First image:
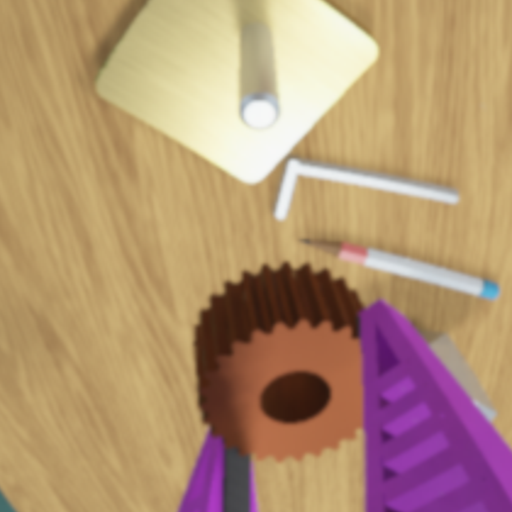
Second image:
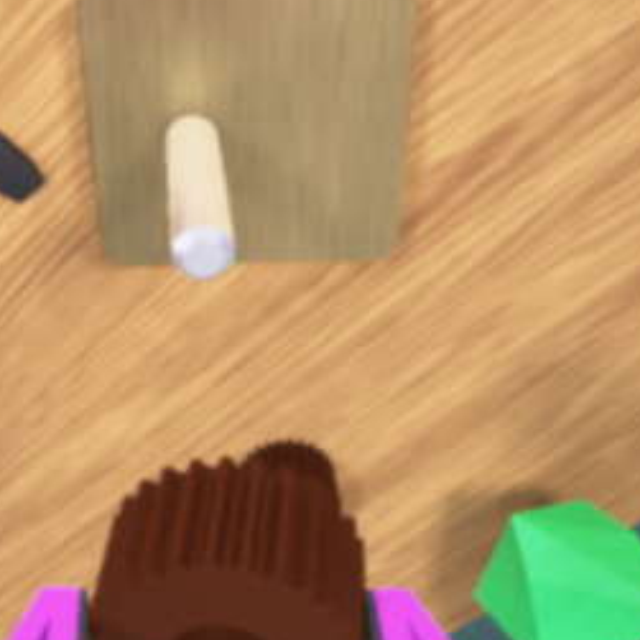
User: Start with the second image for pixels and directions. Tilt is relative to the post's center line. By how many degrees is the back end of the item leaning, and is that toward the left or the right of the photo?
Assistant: 9.1°, toward the left.
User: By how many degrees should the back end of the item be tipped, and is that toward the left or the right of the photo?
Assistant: 9.1°, toward the right.
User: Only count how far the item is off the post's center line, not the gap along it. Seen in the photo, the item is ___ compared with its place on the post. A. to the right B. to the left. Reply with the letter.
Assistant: A
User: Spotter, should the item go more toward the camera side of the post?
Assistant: No
